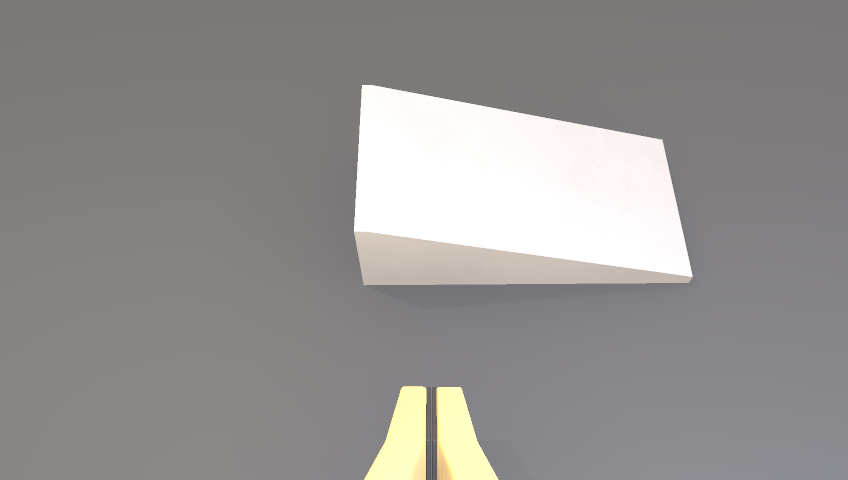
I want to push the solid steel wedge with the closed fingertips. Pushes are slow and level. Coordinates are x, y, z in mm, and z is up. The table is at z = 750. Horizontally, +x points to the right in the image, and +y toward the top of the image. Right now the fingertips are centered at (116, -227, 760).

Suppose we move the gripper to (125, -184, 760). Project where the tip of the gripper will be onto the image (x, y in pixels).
(472, 236)

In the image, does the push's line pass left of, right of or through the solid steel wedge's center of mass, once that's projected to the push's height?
Through it

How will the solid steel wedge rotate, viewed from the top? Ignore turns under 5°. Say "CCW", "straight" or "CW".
straight

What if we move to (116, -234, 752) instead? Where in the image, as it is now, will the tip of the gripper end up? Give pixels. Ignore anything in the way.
(431, 475)

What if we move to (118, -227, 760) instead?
(441, 431)
